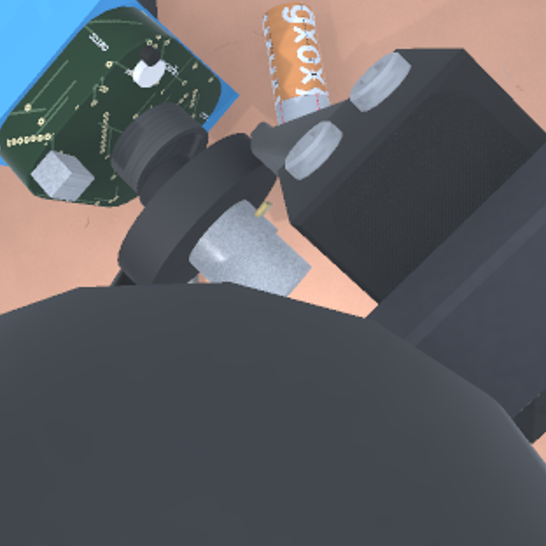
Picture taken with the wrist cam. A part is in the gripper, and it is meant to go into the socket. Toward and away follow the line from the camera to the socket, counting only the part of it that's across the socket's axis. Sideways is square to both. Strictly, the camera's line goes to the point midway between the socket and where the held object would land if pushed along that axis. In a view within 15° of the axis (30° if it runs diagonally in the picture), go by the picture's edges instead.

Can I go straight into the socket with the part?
Not yet. Swing the part's tail end 4° to the near side, pivoting on its leading end. Move the part 4.4 mm toward the top of the picture. Then slide it straight in.
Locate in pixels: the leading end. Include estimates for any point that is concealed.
(163, 177)
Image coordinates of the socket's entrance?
(174, 163)
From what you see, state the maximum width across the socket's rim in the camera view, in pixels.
76
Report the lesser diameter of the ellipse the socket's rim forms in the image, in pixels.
31
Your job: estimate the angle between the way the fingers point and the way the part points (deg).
67
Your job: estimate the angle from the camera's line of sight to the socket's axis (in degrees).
66
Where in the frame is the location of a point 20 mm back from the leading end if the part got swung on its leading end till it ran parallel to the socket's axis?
(217, 231)
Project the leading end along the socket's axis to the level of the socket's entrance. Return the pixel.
(162, 176)
